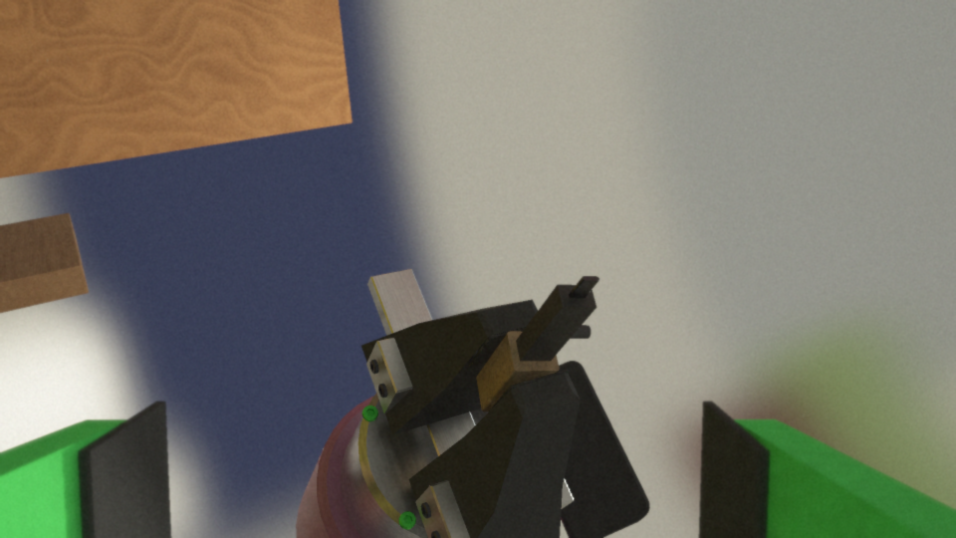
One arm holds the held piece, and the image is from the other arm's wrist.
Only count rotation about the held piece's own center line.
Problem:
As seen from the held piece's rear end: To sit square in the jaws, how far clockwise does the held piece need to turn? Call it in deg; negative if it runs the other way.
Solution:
+15
